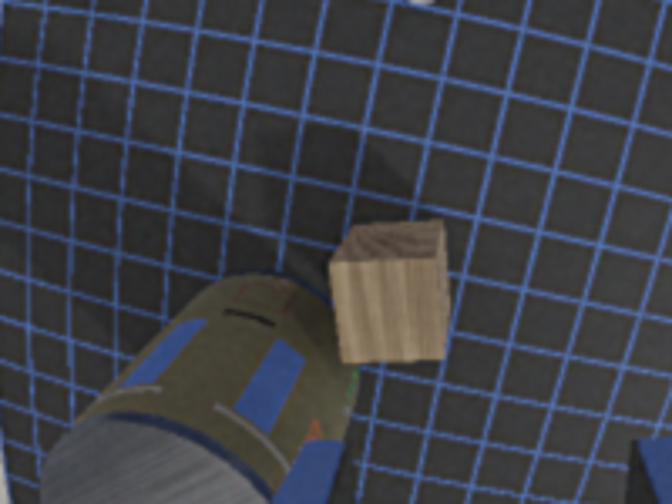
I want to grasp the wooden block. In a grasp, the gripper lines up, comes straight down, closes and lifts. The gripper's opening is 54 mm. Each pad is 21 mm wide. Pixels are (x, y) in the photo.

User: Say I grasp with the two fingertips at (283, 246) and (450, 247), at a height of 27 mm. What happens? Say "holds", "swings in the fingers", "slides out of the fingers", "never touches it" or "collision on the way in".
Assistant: holds
